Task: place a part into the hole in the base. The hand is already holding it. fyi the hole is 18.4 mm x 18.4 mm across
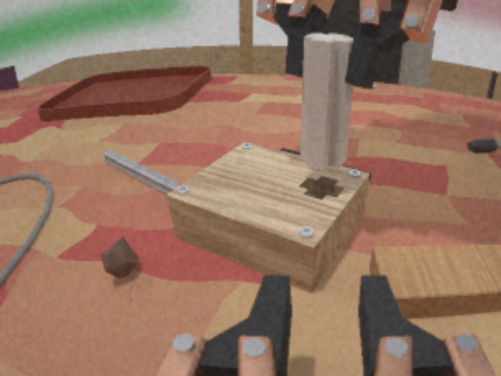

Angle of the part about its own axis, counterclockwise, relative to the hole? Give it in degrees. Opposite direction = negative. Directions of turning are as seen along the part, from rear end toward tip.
0.0

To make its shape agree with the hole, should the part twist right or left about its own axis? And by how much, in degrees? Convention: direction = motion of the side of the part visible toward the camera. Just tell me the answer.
0.0°

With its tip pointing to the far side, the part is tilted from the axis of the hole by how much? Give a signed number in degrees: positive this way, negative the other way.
0.1

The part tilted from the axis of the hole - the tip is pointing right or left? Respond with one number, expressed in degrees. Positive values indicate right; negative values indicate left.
-0.3

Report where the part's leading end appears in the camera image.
x=323, y=160

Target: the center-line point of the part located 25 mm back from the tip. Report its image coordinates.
x=326, y=104

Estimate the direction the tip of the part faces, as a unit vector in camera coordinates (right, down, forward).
[-0.06, 0.81, 0.59]

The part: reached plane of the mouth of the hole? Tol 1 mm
no

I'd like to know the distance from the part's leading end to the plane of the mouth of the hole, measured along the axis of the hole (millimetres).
13.0

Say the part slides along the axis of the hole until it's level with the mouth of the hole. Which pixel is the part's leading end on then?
x=321, y=187

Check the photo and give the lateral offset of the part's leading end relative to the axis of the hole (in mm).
0.1
